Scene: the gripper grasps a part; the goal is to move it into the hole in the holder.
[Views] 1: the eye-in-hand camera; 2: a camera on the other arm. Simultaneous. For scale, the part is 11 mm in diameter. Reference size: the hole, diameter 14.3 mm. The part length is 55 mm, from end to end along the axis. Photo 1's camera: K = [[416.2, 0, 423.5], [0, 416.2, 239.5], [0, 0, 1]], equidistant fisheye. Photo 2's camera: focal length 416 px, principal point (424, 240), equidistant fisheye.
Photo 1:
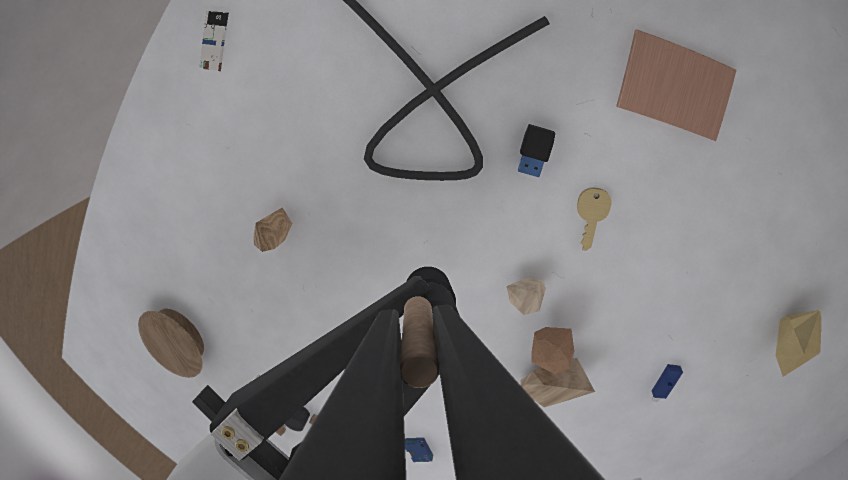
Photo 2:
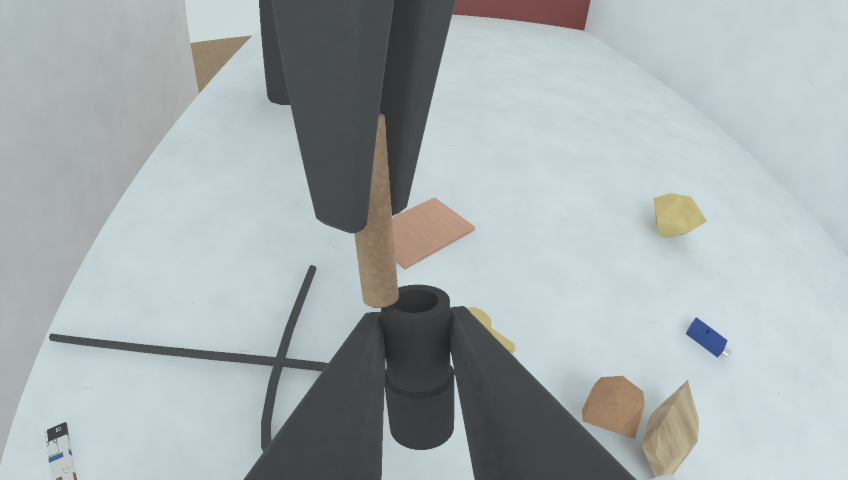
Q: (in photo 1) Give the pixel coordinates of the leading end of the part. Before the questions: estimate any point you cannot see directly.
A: (417, 309)

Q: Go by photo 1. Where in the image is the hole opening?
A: (435, 325)

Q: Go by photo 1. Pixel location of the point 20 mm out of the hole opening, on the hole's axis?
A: (439, 344)

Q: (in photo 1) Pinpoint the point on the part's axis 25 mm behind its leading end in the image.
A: (418, 332)

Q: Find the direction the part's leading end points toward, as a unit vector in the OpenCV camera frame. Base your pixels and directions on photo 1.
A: [-0.02, -0.16, 0.99]

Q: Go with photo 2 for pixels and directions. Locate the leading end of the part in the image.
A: (380, 299)

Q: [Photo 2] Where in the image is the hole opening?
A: (415, 300)

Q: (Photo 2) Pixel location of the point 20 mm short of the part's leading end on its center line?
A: (374, 238)

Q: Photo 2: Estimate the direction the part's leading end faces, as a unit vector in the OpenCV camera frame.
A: [0.05, 0.92, 0.39]

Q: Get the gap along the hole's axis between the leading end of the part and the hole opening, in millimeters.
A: 1

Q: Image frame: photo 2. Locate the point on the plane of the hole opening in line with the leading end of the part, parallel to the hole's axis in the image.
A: (381, 303)

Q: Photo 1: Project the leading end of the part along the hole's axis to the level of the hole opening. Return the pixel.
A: (417, 308)

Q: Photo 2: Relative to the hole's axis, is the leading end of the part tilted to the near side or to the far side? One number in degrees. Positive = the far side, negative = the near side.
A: +1

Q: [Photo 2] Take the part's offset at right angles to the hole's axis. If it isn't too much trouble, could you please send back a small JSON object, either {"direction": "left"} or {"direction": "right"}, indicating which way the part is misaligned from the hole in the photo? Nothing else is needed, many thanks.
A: {"direction": "left"}

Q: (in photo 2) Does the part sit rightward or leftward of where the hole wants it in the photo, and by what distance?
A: Leftward, 10 mm
